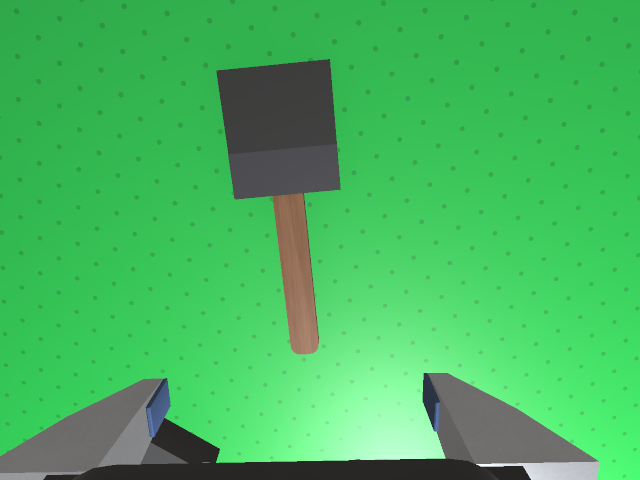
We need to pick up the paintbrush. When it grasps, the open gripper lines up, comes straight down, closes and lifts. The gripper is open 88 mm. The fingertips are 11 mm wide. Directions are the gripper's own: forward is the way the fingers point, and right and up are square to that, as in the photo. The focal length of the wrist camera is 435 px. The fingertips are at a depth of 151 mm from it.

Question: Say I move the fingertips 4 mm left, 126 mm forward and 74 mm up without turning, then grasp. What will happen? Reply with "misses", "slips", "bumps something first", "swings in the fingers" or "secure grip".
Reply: secure grip

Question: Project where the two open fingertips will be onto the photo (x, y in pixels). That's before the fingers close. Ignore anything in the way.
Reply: (220, 152) and (370, 149)

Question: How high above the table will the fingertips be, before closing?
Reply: 5 mm

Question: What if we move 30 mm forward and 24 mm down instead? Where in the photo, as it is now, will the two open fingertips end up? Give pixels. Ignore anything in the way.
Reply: (199, 398) and (404, 394)

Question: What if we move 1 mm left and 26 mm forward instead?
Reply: (188, 353) and (405, 348)
